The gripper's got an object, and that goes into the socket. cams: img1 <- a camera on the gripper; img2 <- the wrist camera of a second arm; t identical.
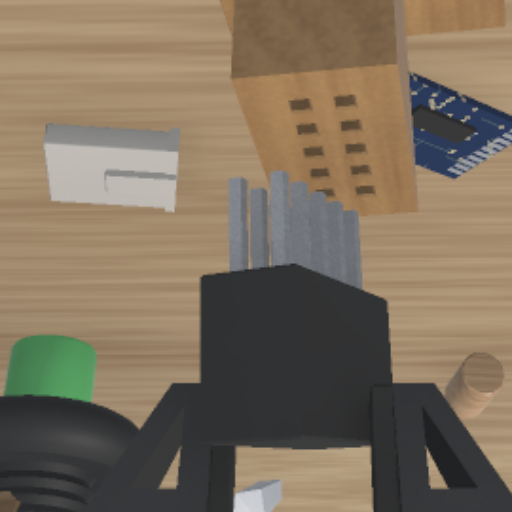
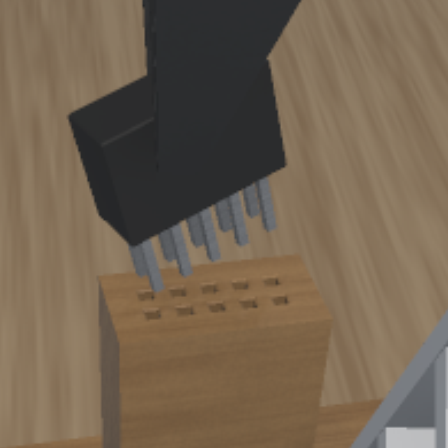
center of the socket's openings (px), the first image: (333, 151)
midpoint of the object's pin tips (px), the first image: (297, 196)
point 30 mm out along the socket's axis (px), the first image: (338, 400)
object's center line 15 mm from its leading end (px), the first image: (302, 326)
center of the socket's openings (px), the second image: (213, 296)
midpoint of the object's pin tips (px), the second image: (206, 250)
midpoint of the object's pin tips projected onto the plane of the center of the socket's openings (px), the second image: (204, 281)
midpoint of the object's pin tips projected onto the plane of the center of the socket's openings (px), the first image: (297, 155)
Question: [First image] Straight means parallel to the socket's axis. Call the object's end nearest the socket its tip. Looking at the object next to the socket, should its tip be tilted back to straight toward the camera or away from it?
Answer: Its tip should be tilted back away from the camera.
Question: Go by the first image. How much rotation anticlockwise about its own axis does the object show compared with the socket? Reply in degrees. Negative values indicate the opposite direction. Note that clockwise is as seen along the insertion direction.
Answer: 16
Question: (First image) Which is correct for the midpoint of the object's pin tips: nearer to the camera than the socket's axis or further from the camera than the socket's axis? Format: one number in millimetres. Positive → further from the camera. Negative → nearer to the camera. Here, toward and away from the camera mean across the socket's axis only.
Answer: 1
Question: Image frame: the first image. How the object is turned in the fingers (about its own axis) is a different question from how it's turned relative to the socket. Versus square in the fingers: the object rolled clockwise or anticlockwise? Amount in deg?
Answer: 25° anticlockwise
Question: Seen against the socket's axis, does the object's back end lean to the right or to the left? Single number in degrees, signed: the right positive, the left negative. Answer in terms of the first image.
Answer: 2
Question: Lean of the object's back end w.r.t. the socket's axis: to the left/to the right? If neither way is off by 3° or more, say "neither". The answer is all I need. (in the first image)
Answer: neither
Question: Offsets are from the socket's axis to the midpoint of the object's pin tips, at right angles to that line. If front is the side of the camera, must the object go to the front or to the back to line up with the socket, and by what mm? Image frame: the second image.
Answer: To the front, 4 mm.
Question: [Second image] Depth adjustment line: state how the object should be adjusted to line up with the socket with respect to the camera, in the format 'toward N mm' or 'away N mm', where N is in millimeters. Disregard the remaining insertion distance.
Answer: toward 4 mm
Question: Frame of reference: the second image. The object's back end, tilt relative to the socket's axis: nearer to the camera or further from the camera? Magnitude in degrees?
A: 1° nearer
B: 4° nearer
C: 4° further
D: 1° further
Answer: B
